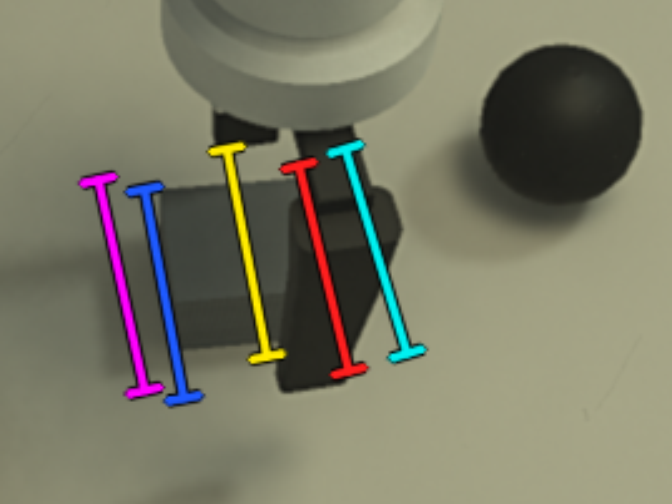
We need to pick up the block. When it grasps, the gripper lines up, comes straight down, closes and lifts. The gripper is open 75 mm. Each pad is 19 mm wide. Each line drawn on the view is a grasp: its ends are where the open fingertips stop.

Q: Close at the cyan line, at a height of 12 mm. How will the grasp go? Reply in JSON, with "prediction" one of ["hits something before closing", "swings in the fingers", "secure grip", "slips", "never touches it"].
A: {"prediction": "never touches it"}
